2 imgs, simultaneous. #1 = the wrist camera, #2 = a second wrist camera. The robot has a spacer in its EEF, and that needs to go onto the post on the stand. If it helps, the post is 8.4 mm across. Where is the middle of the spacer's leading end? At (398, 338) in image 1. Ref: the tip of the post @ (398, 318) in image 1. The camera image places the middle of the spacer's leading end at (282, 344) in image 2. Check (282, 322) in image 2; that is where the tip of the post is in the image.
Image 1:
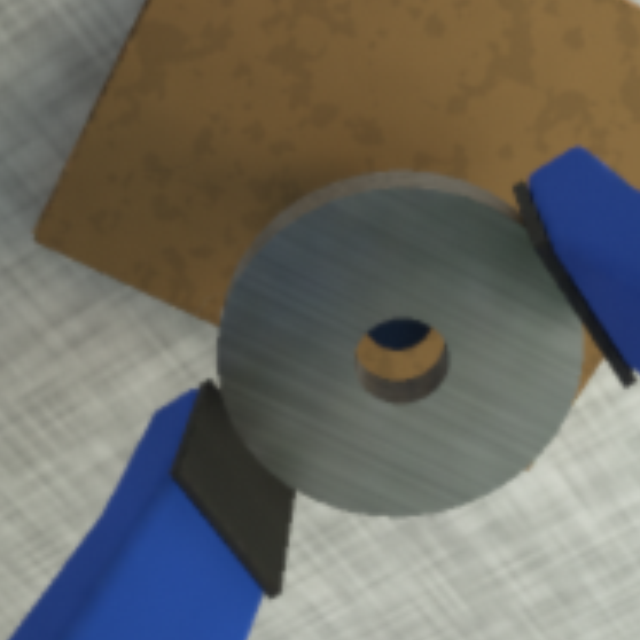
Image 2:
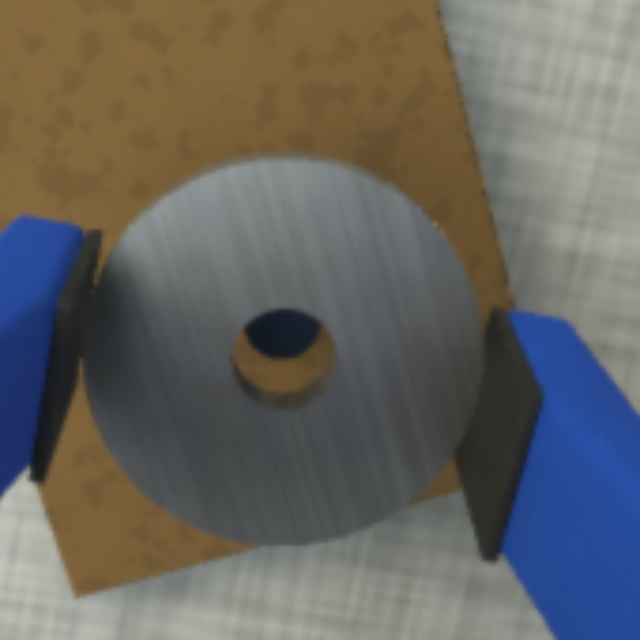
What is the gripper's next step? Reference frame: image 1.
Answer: It's lined up and straight, so push it straight on.

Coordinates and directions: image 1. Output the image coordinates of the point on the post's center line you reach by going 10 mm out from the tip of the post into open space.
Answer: (403, 355)

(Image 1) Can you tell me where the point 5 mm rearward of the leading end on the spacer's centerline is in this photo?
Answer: (401, 358)

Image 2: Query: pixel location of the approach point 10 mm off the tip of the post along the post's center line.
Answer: (284, 346)

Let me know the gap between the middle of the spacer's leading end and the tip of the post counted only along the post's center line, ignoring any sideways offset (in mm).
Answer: 6.8

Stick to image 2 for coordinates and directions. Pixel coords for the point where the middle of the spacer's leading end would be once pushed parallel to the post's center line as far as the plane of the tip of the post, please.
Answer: (280, 328)

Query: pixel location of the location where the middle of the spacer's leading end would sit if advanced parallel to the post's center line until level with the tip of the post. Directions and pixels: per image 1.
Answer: (395, 314)

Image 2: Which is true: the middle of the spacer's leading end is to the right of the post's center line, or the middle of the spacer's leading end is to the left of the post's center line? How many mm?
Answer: 0.1 mm left

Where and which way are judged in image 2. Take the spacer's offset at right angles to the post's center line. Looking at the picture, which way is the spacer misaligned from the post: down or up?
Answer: Down

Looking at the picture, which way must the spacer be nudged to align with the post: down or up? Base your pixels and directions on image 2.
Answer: Up
